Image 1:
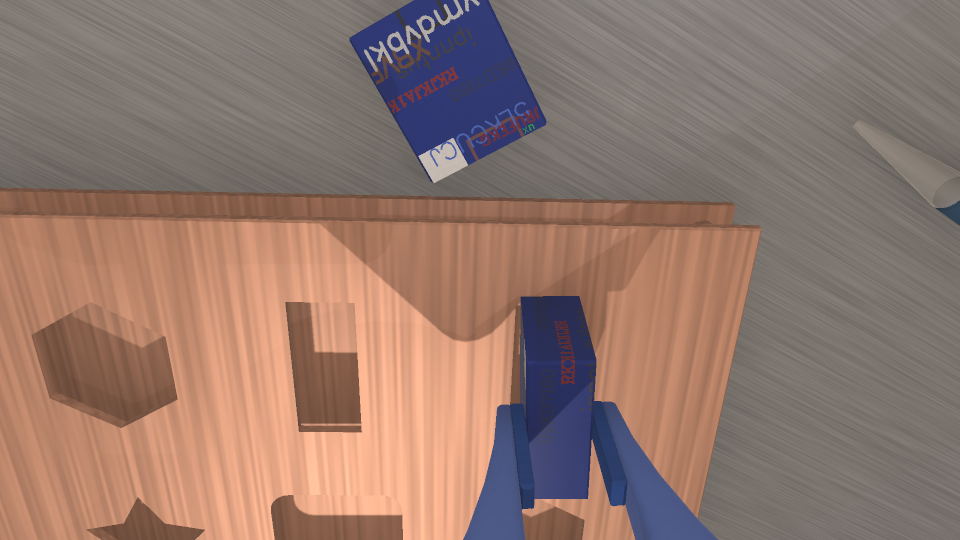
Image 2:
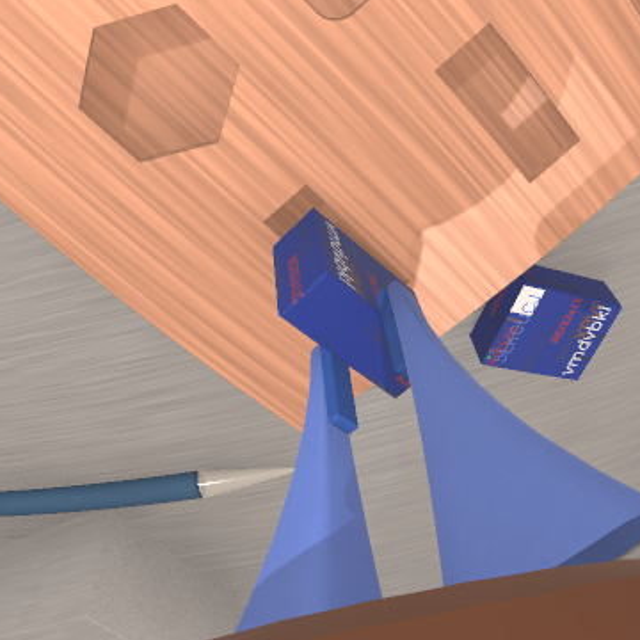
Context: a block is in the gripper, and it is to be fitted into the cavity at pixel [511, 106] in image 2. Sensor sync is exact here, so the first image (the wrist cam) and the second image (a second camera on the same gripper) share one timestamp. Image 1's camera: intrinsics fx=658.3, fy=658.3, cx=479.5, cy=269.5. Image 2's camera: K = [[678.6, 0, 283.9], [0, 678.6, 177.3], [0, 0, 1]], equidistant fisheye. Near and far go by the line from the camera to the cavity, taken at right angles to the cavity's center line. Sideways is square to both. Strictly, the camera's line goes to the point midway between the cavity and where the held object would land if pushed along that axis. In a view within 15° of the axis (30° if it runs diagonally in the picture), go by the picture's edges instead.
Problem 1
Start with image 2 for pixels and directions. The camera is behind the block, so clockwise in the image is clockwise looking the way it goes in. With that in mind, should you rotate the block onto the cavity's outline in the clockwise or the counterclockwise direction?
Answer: Rotate it in the clockwise direction.

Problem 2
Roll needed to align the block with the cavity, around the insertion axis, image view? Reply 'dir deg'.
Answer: cw 3

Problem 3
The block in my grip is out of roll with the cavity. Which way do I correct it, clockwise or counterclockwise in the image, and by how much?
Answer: Clockwise, by 3°.

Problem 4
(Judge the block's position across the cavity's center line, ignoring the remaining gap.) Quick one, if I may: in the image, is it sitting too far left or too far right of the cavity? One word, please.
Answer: left

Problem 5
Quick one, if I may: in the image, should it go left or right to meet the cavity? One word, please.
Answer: right

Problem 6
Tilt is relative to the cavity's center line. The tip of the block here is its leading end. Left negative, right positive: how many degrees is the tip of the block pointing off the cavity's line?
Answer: -2°

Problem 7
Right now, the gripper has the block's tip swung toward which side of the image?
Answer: Left

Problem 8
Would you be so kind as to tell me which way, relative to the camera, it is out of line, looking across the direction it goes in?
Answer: Away from the camera

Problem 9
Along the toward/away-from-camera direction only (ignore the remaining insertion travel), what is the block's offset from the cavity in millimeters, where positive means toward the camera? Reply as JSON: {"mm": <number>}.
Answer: {"mm": -14}

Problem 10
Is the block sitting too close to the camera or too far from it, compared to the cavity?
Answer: Too far
